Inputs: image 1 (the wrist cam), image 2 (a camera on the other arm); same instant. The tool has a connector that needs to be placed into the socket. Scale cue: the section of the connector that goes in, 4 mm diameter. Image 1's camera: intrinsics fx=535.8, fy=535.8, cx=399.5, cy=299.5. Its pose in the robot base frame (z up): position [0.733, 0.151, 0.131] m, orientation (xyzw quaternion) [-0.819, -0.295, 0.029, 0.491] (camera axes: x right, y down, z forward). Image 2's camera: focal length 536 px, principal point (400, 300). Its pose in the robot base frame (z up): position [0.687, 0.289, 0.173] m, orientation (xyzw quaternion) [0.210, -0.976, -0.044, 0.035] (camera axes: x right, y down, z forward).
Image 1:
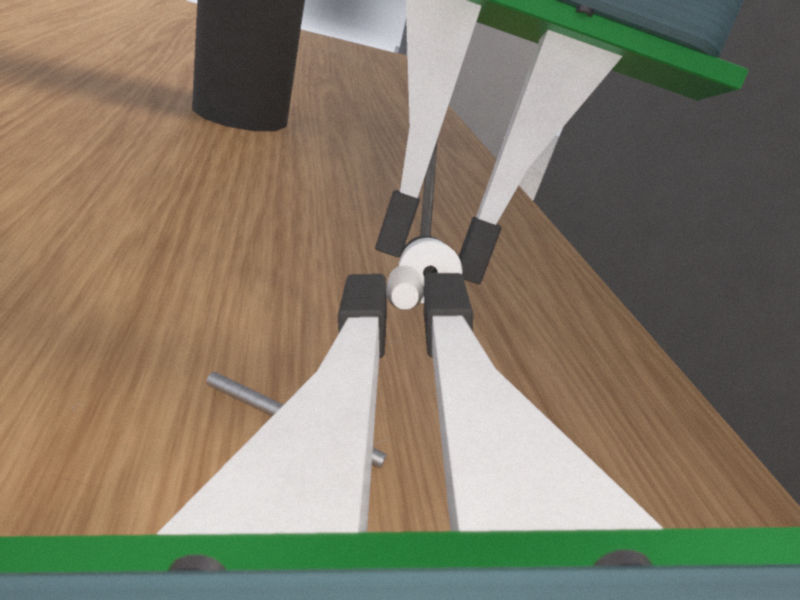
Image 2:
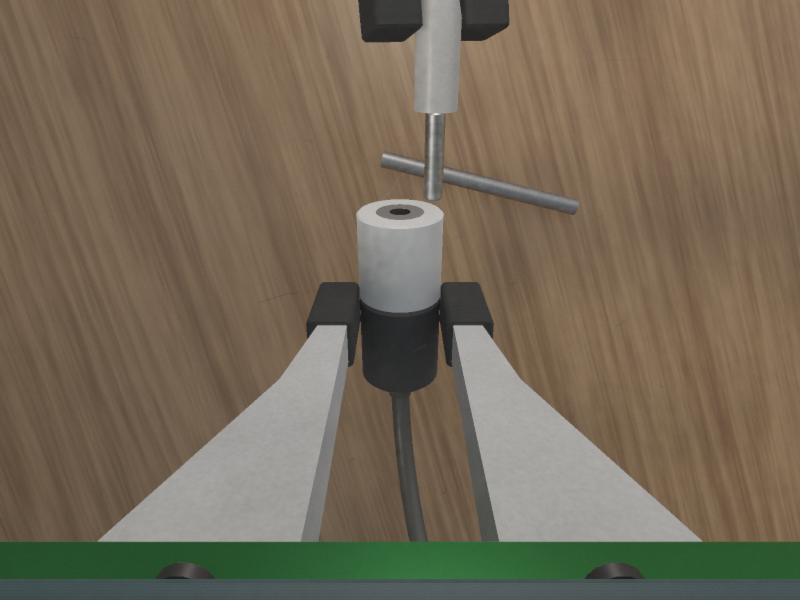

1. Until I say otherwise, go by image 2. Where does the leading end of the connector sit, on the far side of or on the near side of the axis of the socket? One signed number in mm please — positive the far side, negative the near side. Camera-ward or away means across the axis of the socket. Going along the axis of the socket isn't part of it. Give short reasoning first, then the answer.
Tip at (433, 199), socket at (400, 211)
Gap along the axis ≈ 1.9 mm
Pushed straight in, it lands at (432, 208)
Its miss has a component of 4.1 px to the far side
Scale that way ≈ 1.51 px/mm
Offset = 4.1 / 1.51 = 2.7 mm
Answer: 2.7
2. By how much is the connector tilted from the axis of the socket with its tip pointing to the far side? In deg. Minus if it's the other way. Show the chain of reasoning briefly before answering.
If it were straight, the connector would be seen about 73° from end-on
It's seen about 73° from end-on
Its back end leans 73 - 73 = 0°
Answer: 0
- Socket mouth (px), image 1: (430, 272)
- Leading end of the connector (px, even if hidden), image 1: (404, 274)
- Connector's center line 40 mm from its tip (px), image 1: (404, 295)
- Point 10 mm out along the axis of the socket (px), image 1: (432, 276)
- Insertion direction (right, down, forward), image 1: [0.01, -0.16, 0.99]
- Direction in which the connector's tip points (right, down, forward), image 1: [0.01, -0.16, 0.99]
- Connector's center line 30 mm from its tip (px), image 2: (437, 42)
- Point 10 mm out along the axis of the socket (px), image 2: (400, 163)
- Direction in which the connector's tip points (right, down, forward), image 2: [0.00, 0.88, 0.47]
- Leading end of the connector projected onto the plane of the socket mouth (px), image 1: (404, 273)
